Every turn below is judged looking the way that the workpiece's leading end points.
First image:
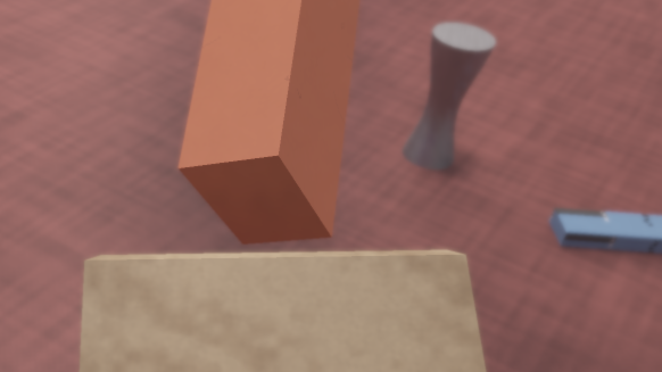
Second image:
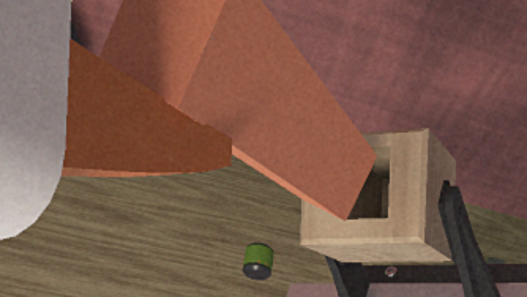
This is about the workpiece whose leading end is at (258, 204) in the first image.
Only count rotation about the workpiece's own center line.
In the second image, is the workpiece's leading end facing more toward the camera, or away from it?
away
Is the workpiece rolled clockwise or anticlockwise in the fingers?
clockwise
